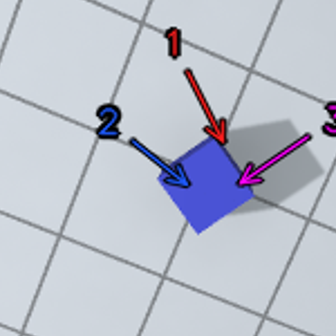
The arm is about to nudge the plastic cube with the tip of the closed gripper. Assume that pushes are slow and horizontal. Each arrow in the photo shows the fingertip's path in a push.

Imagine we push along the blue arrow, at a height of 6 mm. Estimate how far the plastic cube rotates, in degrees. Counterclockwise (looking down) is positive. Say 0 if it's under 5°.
40
